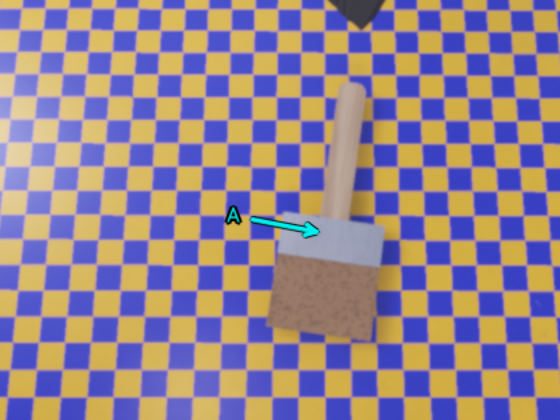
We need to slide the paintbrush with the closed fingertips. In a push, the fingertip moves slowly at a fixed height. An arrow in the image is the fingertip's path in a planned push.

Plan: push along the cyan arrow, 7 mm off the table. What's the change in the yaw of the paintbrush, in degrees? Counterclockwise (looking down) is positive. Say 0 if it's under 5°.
0
